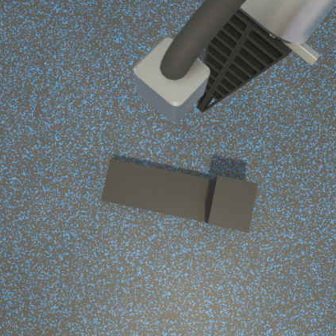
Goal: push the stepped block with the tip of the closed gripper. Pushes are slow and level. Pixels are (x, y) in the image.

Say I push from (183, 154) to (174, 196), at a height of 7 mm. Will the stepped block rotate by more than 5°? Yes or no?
Yes
